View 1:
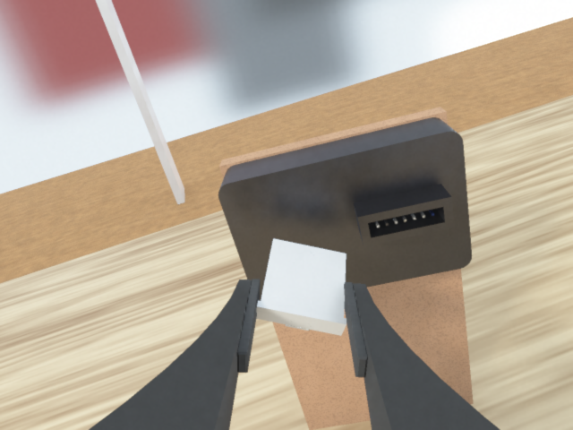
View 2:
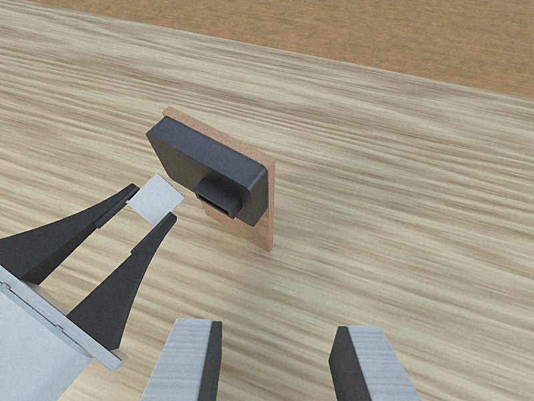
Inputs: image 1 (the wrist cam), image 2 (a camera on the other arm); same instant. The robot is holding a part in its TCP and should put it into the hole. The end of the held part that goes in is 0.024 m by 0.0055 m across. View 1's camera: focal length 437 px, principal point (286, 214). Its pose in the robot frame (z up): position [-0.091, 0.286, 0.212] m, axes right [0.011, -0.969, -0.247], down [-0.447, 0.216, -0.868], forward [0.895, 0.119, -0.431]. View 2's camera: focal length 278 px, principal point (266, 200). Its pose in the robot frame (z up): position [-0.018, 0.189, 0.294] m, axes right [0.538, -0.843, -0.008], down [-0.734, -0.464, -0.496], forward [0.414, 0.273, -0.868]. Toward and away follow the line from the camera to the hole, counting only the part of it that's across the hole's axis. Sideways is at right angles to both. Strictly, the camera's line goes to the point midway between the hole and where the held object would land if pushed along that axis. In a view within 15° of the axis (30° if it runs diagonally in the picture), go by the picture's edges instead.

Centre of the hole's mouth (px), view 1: (406, 222)

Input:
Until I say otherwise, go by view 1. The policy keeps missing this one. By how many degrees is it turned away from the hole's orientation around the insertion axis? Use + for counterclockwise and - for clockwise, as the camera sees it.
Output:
-24.9°
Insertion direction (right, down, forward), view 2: [0.54, -0.73, 0.41]

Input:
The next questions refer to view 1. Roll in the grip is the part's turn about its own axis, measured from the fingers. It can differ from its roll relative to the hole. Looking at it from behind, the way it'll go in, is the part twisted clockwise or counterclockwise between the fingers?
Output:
clockwise

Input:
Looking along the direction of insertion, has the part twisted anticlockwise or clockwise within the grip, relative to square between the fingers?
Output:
clockwise

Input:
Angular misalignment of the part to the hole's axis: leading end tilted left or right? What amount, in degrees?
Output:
11.0° right

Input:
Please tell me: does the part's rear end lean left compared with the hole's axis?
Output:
Yes
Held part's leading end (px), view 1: (308, 250)
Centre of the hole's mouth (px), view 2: (213, 204)
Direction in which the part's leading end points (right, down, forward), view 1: [0.12, -0.68, 0.73]
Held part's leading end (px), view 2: (171, 185)
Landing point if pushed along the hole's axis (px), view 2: (174, 182)
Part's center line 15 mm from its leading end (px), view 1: (303, 287)

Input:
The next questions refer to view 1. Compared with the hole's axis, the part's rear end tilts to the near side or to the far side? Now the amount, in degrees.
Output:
13.8° to the far side

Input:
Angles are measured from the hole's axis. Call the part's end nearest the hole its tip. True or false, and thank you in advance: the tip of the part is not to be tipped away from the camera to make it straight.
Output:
False
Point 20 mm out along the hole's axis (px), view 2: (192, 228)

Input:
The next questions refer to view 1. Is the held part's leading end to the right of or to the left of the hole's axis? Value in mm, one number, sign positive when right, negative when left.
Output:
-33.0
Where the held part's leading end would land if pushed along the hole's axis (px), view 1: (307, 246)
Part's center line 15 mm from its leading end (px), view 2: (155, 201)
